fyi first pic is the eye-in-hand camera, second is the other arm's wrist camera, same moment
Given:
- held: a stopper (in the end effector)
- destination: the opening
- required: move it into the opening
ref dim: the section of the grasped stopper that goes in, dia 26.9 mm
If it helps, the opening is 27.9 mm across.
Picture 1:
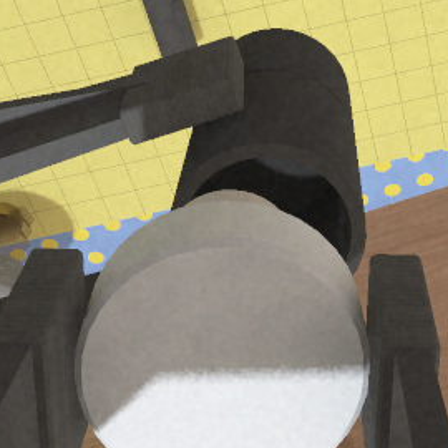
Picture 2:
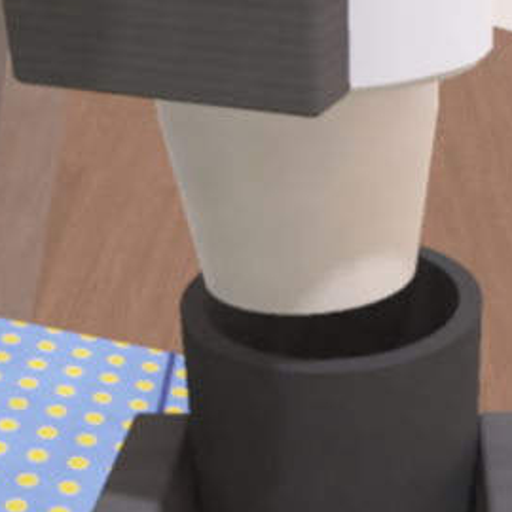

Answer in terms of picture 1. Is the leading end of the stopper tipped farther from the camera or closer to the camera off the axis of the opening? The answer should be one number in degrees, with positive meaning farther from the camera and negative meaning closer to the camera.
3

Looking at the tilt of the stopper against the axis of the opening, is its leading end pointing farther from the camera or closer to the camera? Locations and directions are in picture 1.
Farther

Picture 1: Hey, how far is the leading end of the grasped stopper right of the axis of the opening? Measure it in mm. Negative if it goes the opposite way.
-5.8

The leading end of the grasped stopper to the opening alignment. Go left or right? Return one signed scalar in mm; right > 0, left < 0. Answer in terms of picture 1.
5.8

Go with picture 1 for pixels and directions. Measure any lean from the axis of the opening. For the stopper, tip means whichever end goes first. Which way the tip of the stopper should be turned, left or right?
It should be turned to the right.

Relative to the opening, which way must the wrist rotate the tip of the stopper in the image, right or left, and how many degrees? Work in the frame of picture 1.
Right, 2 degrees
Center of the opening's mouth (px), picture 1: (267, 234)
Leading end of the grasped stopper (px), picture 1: (229, 251)
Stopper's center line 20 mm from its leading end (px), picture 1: (226, 315)
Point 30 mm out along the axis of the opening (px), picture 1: (260, 339)
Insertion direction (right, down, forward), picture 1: [-0.02, -0.34, 0.94]
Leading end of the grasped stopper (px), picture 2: (311, 270)
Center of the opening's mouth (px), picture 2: (332, 295)
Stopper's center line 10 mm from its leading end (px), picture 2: (304, 177)
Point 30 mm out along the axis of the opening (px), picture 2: (325, 23)
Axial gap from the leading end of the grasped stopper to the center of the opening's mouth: 5.7 mm
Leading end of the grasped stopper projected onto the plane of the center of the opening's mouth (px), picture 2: (312, 319)
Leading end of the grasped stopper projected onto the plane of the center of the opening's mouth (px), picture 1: (232, 234)
